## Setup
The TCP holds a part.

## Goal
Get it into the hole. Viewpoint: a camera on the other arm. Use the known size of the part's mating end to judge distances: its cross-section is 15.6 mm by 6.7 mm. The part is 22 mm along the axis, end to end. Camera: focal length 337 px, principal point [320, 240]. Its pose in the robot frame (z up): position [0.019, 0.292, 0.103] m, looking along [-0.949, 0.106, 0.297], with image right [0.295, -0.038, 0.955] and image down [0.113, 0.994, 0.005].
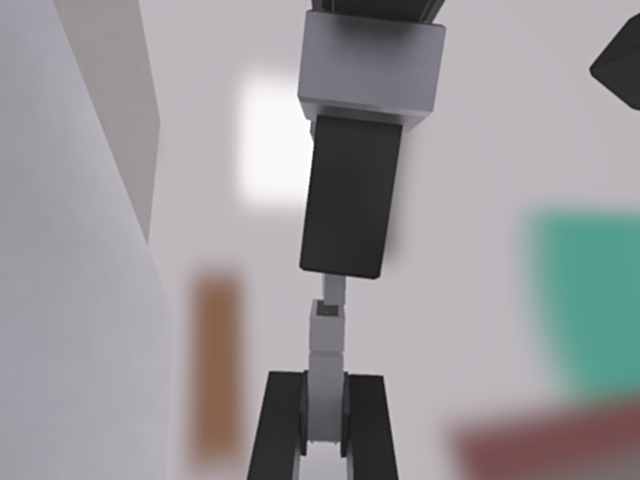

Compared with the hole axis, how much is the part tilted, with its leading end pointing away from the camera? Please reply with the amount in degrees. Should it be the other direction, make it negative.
1
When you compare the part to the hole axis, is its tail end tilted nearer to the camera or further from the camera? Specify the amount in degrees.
1° nearer
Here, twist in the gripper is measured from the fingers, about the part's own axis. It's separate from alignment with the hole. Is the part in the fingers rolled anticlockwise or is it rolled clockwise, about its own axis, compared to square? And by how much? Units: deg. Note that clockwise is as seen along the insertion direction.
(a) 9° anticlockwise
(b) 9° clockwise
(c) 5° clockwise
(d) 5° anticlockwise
d
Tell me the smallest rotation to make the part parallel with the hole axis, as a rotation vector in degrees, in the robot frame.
[-1, 0, -1]
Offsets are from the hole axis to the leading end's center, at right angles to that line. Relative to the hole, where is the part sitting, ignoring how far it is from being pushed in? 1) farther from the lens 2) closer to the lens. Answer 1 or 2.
1
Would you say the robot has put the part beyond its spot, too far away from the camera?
Yes
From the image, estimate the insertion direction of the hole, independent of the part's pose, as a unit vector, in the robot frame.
[0.00, 1.00, 0.01]
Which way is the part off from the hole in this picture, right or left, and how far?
Right, 1.5 mm
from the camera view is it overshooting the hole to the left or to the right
to the right
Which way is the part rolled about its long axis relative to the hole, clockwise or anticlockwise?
Anticlockwise
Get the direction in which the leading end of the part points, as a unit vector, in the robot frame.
[-0.01, 1.00, 0.03]
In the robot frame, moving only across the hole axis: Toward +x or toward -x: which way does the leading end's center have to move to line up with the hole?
+x
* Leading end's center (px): [332, 298]
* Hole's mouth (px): [327, 307]
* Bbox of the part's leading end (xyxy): [321, 291, 345, 305]
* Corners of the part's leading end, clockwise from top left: [321, 291], [340, 291], [345, 305], [324, 305]
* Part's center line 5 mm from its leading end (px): [333, 283]
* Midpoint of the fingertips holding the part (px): [337, 261]
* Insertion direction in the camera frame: [-0.03, 0.99, 0.11]
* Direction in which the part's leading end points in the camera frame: [-0.01, 0.99, 0.13]
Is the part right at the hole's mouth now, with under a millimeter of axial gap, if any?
Yes
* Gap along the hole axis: 0.3 mm
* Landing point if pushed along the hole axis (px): [332, 298]
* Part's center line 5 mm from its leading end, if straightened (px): [333, 283]
